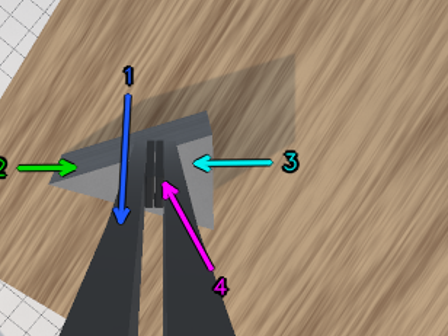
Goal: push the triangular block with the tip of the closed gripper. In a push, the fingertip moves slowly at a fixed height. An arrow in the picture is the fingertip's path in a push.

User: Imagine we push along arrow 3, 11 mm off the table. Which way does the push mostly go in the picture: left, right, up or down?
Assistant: left

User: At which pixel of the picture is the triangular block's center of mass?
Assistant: [158, 167]

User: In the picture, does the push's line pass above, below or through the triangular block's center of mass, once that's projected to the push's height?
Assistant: Through it

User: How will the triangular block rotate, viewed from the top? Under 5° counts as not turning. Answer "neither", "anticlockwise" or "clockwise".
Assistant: neither
